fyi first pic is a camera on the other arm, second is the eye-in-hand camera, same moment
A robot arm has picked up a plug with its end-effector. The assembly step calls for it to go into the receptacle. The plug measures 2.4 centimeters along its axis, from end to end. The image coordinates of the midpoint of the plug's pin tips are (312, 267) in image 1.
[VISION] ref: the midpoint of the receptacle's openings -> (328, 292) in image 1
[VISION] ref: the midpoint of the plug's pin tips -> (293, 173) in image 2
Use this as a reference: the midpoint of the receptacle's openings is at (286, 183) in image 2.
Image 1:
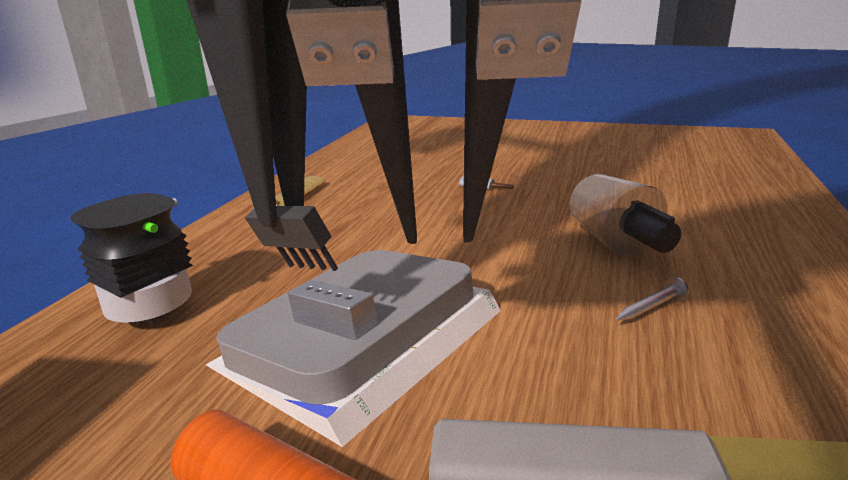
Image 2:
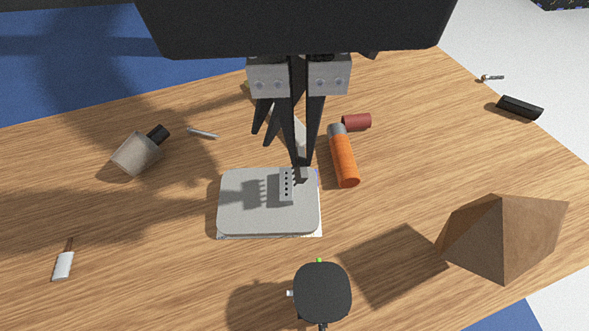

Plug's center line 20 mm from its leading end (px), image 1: (283, 220)
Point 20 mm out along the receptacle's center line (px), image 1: (317, 239)
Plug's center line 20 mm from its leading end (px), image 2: (301, 163)
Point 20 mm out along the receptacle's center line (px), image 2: (284, 173)
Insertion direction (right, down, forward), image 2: [0.03, 0.45, 0.89]
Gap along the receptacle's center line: 13 mm
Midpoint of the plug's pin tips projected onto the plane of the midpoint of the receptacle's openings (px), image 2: (293, 180)
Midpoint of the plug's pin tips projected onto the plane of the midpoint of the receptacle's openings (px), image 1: (320, 302)
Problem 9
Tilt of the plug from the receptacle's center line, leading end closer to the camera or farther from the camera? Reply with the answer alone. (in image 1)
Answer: Farther
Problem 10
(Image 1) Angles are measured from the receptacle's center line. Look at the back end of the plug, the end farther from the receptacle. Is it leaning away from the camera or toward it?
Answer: Toward it
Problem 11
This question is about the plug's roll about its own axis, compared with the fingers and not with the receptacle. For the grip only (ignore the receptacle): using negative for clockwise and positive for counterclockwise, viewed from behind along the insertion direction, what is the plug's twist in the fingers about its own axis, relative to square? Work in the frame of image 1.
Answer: 5°
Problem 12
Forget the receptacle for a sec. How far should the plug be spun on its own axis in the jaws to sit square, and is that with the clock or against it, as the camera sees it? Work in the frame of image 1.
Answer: 5 degrees with the clock
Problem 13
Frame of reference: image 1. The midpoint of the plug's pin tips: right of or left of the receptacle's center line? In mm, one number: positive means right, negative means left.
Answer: -3
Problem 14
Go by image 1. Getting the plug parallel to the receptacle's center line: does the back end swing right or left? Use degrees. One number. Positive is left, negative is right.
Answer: -16
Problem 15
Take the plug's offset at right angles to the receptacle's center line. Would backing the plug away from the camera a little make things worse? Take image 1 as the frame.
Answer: No
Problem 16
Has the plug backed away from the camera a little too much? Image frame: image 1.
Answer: No
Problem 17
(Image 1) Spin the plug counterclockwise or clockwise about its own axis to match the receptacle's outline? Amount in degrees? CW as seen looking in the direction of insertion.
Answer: Clockwise, 5°
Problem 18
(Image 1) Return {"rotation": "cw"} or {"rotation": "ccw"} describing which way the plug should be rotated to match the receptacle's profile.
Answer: {"rotation": "cw"}
